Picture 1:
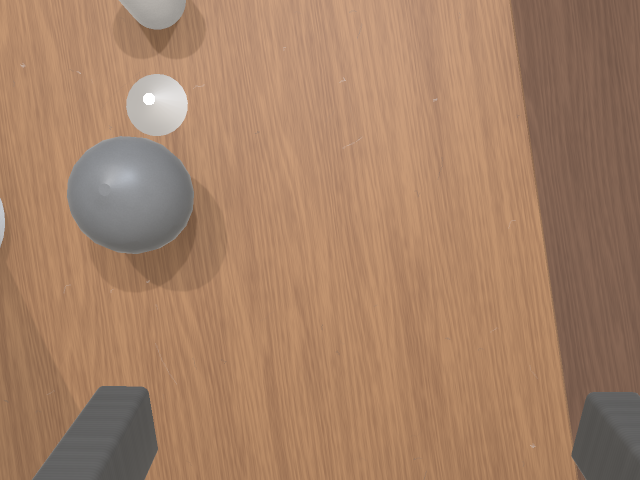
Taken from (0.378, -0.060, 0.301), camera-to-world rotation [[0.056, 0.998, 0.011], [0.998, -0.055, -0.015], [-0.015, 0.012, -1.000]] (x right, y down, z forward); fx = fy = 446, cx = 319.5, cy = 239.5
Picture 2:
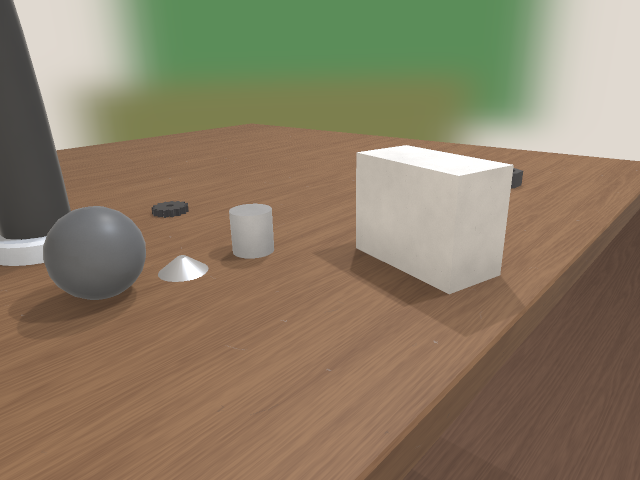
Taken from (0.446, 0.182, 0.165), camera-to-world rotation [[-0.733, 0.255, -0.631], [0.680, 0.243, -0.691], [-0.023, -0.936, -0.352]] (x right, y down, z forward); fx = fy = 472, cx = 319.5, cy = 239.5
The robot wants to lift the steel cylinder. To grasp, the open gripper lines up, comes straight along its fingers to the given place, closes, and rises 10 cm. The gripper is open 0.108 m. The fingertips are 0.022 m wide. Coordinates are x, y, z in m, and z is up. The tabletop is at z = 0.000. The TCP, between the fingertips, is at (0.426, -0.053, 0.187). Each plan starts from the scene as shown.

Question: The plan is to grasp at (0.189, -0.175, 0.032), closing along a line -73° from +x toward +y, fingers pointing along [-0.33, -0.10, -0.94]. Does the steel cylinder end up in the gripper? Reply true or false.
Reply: false

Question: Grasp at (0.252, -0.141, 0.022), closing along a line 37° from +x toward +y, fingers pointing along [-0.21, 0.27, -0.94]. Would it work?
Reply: No

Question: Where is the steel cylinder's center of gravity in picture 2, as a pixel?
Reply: (252, 230)

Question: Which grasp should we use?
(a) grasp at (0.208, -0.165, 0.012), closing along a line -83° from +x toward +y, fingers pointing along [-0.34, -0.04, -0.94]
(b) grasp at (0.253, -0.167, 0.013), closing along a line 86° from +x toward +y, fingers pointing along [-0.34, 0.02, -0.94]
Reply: (a)

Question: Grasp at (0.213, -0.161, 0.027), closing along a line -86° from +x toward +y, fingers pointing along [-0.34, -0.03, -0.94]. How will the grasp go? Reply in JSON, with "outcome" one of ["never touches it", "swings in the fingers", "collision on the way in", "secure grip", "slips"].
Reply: {"outcome": "secure grip"}

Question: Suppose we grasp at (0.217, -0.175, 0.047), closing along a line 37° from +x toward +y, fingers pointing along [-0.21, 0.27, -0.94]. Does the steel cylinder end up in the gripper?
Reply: No

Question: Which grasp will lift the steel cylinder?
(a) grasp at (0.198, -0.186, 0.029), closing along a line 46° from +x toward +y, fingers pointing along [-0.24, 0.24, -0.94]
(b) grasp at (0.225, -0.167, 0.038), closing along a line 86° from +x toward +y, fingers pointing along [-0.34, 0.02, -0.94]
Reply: (a)

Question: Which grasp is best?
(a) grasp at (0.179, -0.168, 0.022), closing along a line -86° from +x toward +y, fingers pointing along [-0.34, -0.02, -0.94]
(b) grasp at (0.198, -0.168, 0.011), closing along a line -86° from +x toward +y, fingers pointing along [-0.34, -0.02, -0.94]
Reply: (b)

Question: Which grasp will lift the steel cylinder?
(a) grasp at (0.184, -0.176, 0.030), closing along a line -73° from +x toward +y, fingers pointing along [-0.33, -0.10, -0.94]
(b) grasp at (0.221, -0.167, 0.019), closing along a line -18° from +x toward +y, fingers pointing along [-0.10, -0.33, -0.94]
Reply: (b)
